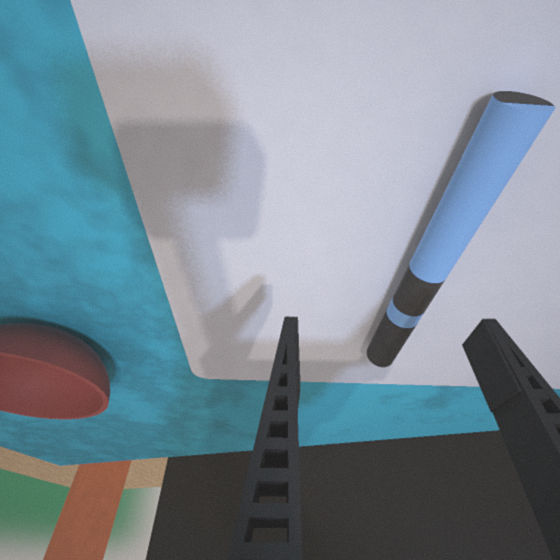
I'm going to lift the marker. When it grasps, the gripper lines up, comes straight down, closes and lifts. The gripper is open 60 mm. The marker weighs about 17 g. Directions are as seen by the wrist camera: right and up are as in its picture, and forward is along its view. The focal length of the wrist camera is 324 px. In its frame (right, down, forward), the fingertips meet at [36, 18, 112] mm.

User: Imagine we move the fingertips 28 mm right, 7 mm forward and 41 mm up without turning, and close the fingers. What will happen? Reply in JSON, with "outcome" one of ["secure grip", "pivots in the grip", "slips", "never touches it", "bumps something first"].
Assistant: {"outcome": "secure grip"}
